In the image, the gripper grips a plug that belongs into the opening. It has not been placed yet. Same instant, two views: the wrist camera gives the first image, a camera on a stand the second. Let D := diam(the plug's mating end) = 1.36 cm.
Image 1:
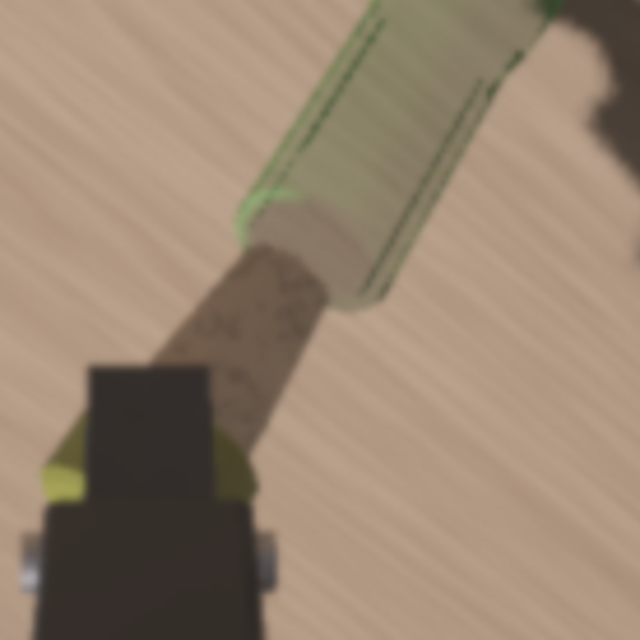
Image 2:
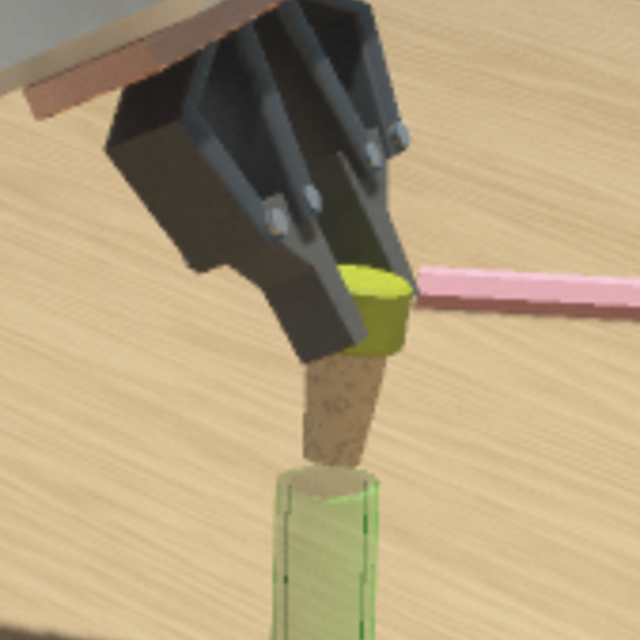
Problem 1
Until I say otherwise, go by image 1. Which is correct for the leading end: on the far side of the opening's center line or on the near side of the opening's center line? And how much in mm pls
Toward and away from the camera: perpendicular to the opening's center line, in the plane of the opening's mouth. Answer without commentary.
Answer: Near side, 1 mm
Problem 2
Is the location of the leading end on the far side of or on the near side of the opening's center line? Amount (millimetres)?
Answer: Near side, 1 mm
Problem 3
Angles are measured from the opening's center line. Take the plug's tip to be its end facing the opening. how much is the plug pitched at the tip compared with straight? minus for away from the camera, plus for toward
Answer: +8°
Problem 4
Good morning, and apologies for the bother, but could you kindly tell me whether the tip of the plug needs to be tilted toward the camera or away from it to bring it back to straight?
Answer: Away
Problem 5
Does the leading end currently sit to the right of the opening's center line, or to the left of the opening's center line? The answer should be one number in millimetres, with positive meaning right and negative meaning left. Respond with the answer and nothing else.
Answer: -1
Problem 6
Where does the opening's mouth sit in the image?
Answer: (311, 252)
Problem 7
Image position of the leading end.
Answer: (286, 277)
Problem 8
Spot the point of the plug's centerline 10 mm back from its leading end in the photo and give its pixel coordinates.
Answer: (237, 350)
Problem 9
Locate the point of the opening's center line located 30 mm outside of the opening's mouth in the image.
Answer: (182, 470)
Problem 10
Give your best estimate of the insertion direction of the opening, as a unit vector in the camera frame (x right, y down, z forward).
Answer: [0.47, -0.75, 0.46]
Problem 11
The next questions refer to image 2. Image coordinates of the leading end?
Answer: (331, 459)
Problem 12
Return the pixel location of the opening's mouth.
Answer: (327, 482)
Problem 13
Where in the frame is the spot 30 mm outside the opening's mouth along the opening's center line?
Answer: (333, 321)
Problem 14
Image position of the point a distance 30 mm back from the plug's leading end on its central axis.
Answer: (356, 293)
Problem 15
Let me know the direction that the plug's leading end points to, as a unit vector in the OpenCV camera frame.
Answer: [-0.17, 0.97, 0.17]
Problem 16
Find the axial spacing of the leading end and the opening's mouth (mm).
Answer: 5 mm
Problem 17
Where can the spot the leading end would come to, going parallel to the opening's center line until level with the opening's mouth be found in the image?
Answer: (330, 485)
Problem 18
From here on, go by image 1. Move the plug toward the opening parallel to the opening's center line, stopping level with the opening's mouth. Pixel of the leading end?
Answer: (305, 245)
